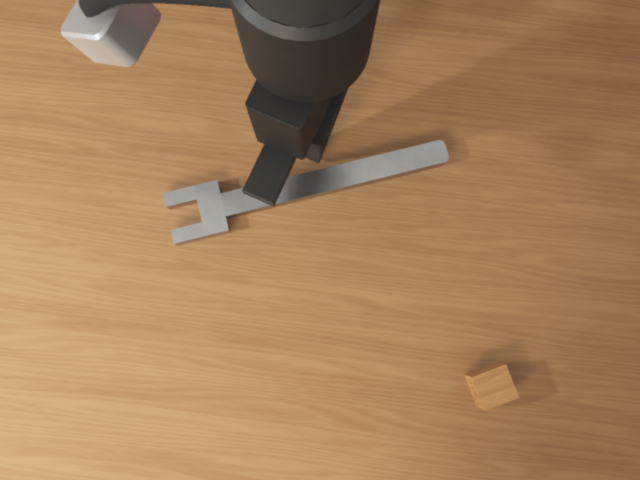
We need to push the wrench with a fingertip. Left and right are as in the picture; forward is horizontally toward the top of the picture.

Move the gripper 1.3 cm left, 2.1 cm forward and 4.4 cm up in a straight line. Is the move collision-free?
Yes.
